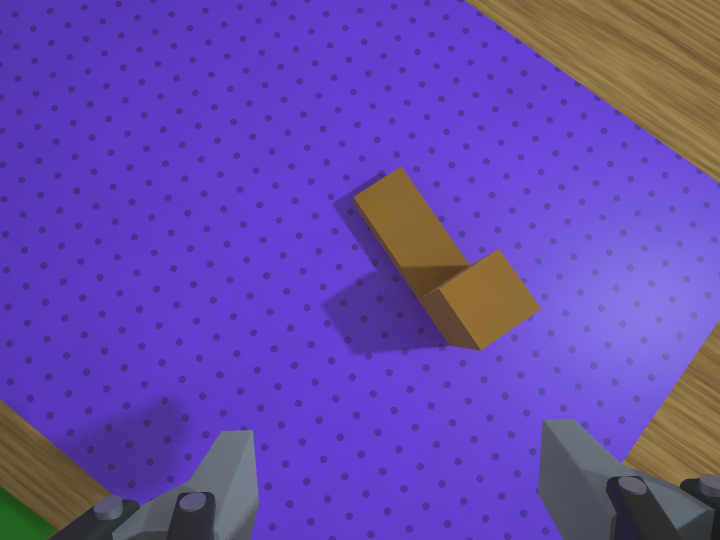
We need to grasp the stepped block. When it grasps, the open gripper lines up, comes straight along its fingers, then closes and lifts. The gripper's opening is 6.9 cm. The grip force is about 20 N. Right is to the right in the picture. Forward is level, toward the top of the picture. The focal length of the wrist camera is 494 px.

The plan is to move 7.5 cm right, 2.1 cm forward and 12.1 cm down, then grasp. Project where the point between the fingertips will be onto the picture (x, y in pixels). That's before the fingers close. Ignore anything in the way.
(527, 353)

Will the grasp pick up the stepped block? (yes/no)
no

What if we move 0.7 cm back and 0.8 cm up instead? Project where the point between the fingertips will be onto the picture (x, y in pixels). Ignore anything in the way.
(402, 505)

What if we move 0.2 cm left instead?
(389, 463)
